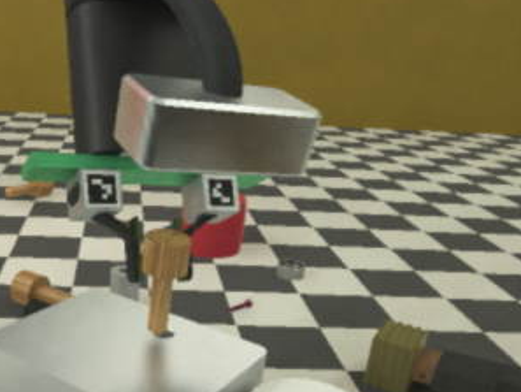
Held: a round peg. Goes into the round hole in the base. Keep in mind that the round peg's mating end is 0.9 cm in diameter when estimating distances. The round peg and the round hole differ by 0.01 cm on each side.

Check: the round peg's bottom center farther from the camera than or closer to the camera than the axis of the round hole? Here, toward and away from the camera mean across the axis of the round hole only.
closer

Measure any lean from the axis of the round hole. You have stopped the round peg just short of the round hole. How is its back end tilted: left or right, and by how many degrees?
Right, 2.8°

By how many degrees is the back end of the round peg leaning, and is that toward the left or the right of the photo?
2.8°, toward the right.
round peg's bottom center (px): [156, 331]
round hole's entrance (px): [163, 333]
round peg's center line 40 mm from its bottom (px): [166, 248]
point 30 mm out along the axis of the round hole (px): [167, 271]
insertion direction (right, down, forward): [-0.05, 0.91, 0.42]
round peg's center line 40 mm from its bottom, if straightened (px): [161, 246]
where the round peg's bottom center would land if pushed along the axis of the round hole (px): [156, 337]
